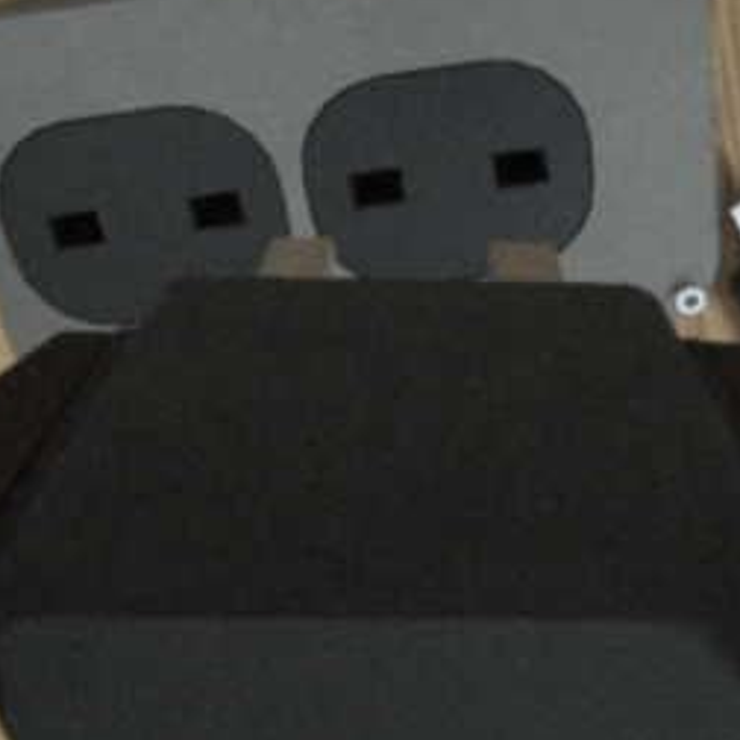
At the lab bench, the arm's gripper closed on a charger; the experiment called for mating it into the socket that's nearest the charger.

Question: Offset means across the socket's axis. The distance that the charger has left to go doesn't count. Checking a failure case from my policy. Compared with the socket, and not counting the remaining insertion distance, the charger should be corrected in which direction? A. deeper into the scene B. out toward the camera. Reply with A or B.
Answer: A
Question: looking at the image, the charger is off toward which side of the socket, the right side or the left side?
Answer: the left side
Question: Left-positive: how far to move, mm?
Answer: -4.6 mm
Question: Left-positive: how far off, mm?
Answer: 4.6 mm
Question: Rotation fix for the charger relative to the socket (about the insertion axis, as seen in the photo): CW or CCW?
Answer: CCW
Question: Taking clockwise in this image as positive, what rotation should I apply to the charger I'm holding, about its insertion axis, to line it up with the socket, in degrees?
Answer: -10°
